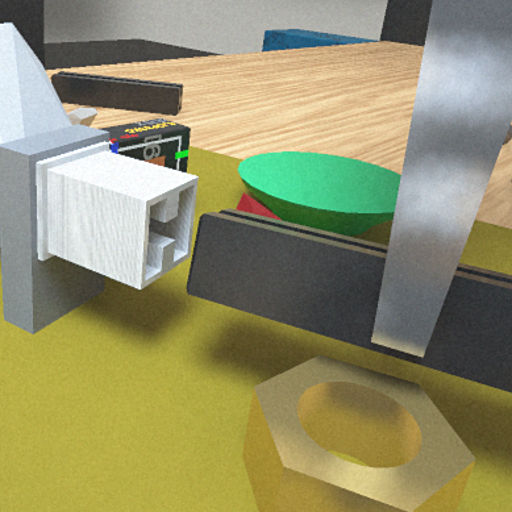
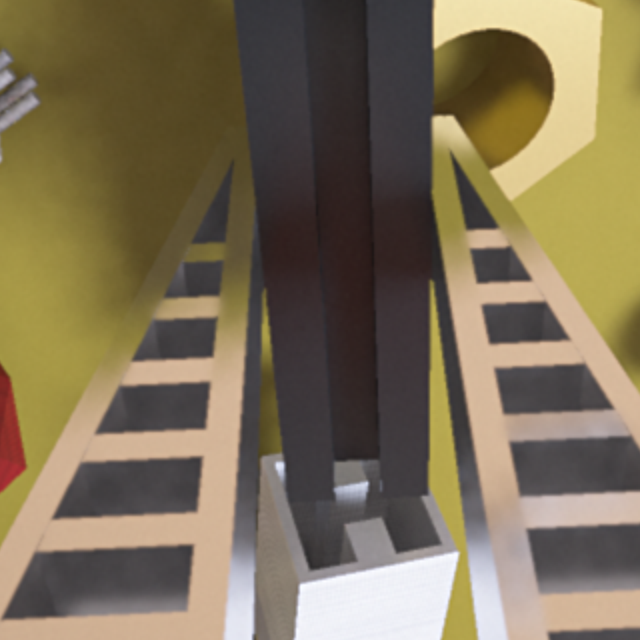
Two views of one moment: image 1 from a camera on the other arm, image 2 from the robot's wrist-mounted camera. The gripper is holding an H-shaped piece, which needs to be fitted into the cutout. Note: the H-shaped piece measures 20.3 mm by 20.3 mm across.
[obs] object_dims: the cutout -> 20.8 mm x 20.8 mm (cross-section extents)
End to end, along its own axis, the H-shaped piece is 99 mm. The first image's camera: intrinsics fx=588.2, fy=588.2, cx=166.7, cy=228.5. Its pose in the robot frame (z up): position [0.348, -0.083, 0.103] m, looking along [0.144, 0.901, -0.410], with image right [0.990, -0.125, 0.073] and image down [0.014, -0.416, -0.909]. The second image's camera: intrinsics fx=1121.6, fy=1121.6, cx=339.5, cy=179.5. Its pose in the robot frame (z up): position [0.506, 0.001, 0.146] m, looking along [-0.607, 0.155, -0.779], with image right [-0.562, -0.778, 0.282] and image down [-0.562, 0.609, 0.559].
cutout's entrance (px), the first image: [170, 231]
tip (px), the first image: [205, 247]
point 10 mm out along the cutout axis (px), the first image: [202, 242]
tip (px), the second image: [355, 449]
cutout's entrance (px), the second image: [356, 502]
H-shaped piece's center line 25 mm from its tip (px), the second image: [350, 329]
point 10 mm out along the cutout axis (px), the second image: [362, 458]
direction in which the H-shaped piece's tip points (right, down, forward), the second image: [0.04, 0.80, 0.60]
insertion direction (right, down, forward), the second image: [-0.08, 0.82, 0.56]
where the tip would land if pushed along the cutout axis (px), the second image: [350, 495]
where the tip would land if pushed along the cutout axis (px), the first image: [171, 236]
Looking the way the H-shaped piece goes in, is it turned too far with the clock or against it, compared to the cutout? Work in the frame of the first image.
With it
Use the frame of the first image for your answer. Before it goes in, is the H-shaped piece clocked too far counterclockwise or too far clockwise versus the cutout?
clockwise
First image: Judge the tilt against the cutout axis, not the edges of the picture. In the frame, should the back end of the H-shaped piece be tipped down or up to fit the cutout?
down
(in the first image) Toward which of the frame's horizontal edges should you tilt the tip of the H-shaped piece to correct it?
Toward the top edge
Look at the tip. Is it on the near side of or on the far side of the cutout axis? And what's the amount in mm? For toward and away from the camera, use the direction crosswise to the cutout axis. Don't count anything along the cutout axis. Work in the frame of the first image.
1.2 mm to the far side
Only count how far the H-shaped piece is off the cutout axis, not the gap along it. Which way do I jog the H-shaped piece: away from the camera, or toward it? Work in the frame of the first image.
toward
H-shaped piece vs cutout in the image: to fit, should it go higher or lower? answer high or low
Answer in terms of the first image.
high
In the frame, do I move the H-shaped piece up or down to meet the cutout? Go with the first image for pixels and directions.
up
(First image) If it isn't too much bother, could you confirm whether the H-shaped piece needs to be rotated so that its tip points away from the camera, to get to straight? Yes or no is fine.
Yes
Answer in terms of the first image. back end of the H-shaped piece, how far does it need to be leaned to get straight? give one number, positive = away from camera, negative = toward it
-6°
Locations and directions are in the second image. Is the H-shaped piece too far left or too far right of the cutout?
left
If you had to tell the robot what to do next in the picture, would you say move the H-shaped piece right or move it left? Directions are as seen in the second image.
I'd say move it right.
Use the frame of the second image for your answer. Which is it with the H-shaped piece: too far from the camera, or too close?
Too far from the camera, 1.2 mm.
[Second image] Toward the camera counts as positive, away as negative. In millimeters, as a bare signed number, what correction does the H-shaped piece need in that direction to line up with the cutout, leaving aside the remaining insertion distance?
1.2
